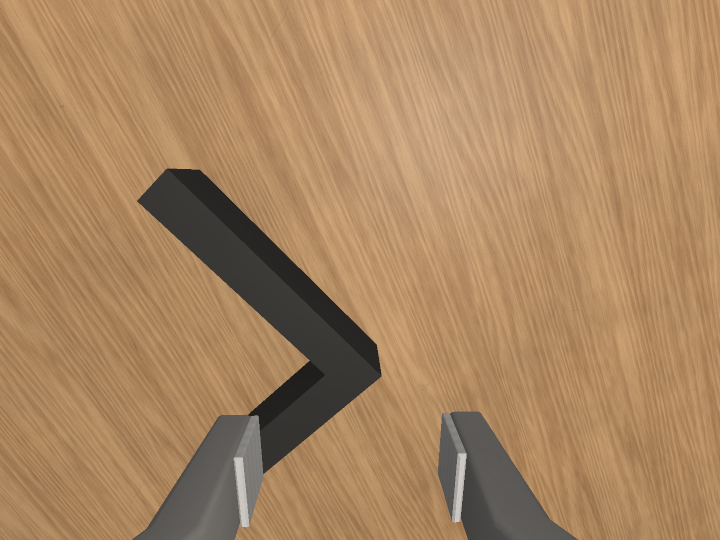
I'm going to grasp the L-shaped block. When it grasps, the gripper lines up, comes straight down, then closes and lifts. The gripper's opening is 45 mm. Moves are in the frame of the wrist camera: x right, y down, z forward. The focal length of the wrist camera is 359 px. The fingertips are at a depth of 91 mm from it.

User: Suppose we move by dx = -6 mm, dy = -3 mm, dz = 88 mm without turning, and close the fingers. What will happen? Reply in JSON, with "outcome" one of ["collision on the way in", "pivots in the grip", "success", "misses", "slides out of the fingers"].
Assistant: {"outcome": "success"}
